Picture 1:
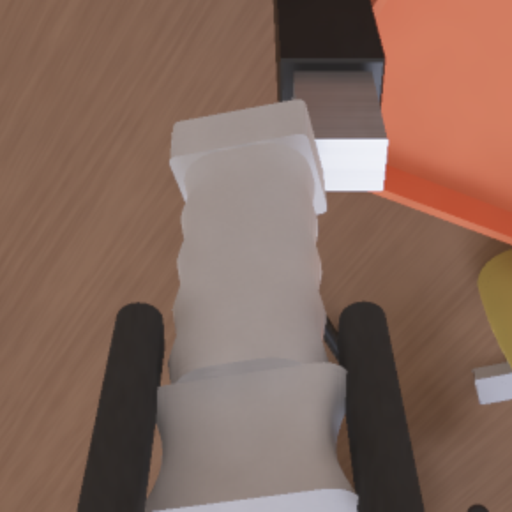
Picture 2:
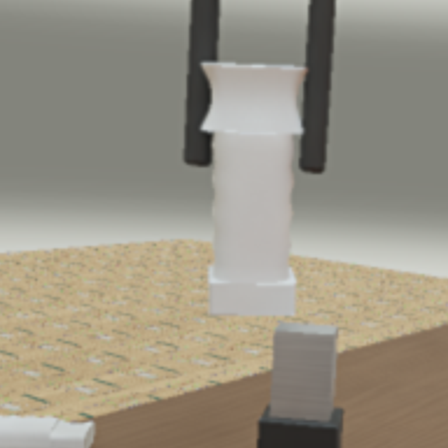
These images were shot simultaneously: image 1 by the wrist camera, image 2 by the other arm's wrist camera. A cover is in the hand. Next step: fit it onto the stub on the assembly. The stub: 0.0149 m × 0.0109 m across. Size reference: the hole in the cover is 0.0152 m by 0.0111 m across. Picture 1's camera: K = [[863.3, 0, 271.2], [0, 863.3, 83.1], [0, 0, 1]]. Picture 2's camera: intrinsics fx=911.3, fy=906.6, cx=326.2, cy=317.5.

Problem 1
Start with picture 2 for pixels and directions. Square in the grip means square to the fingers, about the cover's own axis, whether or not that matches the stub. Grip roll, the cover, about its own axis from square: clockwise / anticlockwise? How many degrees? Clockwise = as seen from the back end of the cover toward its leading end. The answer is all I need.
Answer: anticlockwise, 14 degrees
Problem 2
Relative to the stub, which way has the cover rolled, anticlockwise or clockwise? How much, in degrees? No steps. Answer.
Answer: anticlockwise, 14 degrees
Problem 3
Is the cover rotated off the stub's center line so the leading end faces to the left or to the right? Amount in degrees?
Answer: right, 1 degree
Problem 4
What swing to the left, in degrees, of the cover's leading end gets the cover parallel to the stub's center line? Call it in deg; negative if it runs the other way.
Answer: 1
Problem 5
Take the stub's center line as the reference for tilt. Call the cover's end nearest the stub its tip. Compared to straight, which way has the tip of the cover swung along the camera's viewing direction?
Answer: Away from the camera
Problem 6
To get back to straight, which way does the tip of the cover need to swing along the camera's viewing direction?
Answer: Toward the camera
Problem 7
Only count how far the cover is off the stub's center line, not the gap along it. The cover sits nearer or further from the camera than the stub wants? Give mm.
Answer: Further, 8 mm.
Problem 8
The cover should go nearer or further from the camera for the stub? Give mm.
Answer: Nearer, 8 mm.
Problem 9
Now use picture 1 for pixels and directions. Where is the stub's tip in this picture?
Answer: (341, 165)
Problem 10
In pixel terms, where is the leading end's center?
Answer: (250, 149)
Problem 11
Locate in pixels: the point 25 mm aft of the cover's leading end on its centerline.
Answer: (249, 269)
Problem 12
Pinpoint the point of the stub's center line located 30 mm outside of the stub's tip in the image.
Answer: (360, 293)
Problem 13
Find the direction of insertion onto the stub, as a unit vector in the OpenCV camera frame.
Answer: [-0.02, -0.52, 0.85]
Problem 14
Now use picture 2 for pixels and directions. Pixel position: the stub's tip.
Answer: (306, 328)
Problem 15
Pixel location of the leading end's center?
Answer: (250, 306)
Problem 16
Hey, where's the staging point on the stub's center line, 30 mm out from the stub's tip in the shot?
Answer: (313, 208)
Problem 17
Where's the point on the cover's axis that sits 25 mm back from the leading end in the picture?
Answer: (252, 210)
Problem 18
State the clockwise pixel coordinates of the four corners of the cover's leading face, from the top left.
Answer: (208, 296), (289, 296), (295, 316), (208, 316)
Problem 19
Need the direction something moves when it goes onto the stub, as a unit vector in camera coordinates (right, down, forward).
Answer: [-0.06, 0.98, 0.19]
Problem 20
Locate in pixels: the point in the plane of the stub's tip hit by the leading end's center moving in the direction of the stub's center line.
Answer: (250, 319)
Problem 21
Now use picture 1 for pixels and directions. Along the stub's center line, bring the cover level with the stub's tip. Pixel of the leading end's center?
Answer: (250, 137)
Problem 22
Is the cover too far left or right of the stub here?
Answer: left
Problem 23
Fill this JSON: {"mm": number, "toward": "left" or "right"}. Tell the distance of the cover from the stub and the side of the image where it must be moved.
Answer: {"mm": 15, "toward": "right"}
